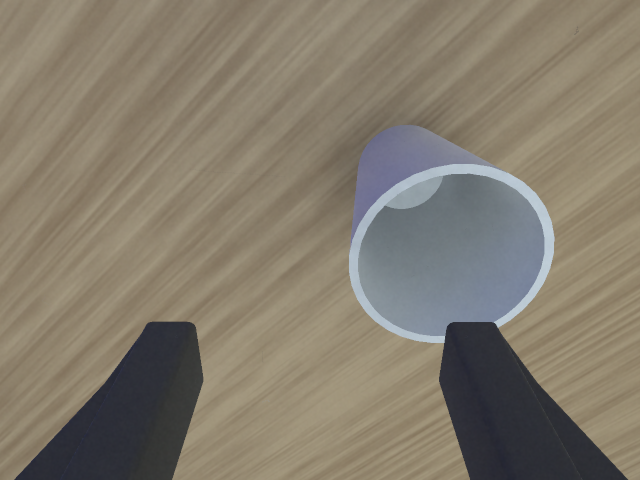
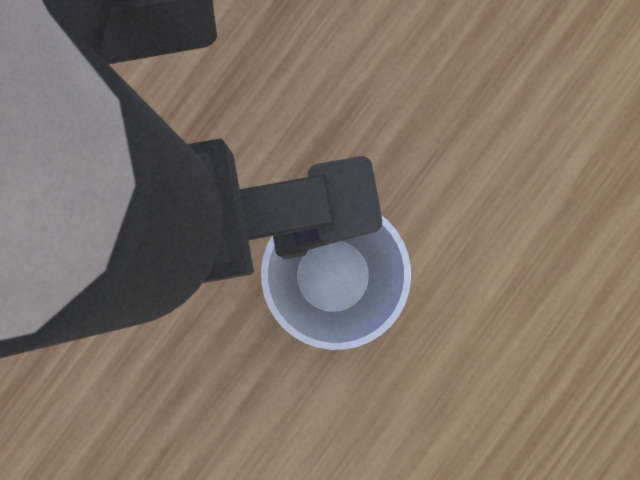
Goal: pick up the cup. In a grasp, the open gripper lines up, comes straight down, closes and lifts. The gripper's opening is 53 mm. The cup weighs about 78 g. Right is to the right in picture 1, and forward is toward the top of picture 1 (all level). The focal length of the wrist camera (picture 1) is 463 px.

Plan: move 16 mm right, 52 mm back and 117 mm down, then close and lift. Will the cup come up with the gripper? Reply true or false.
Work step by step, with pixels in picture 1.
Open fingertips: (299, 279) and (406, 279)
Their height above the table: 70 mm
Way in: a finger hits the cup at (424, 340).
Answer: false
